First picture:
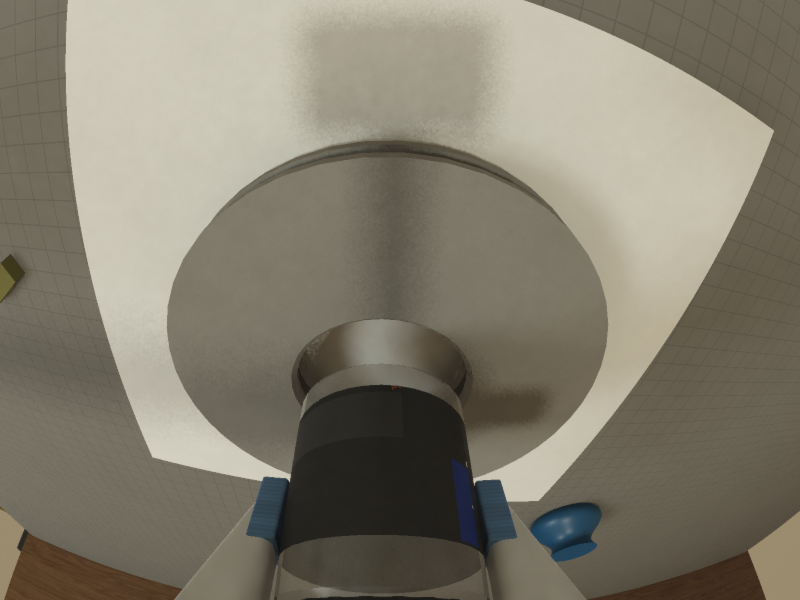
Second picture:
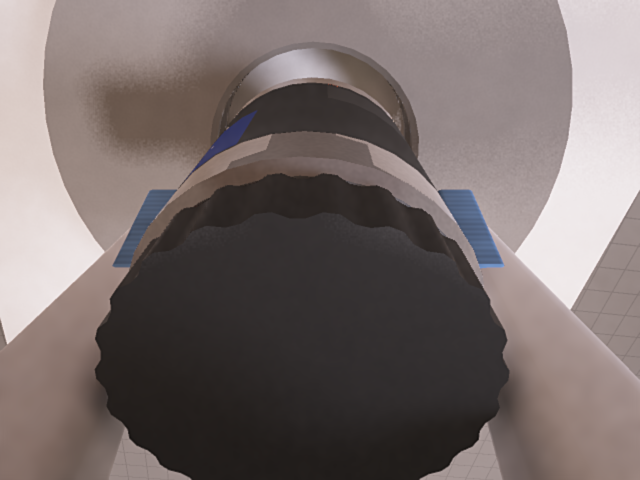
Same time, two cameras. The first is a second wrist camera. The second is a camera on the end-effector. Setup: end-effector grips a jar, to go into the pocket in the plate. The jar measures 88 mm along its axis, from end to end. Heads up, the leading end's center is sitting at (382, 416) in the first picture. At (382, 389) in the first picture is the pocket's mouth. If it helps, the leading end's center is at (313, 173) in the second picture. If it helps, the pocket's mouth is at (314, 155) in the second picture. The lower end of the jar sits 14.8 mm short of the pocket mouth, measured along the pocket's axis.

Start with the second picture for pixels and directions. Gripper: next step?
It's lined up and straight, so push it straight in.
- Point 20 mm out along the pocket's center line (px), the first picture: (381, 429)
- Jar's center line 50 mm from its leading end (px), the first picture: (381, 539)
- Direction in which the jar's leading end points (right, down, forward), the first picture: [-0.02, -0.59, 0.81]
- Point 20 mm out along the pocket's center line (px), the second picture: (313, 175)
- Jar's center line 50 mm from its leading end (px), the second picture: (309, 254)
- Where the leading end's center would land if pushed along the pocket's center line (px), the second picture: (314, 159)
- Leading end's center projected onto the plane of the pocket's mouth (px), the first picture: (382, 387)
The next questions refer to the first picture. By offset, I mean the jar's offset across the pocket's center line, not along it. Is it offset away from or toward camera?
Toward
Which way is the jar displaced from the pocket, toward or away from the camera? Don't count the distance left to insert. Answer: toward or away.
toward
